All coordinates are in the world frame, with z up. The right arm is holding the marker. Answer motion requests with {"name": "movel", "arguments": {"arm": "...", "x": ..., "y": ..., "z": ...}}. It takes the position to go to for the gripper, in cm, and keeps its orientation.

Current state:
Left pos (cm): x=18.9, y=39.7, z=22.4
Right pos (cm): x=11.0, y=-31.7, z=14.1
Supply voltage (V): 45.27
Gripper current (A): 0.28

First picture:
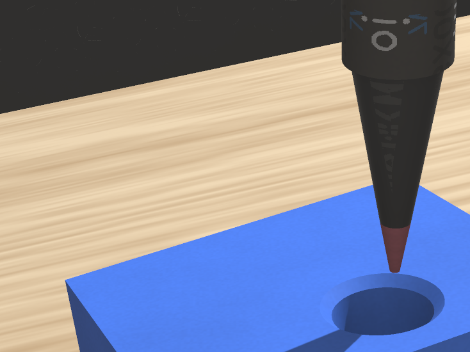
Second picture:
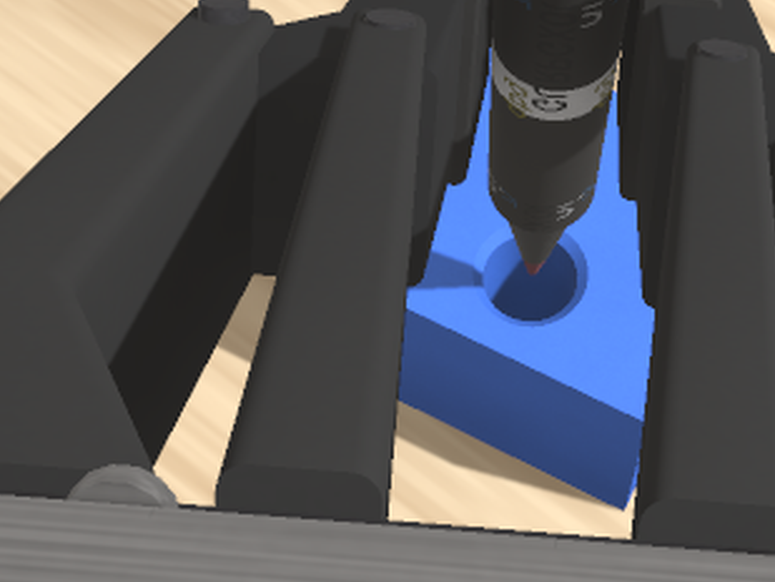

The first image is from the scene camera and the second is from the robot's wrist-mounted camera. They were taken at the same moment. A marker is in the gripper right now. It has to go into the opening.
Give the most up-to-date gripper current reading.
0.28 A
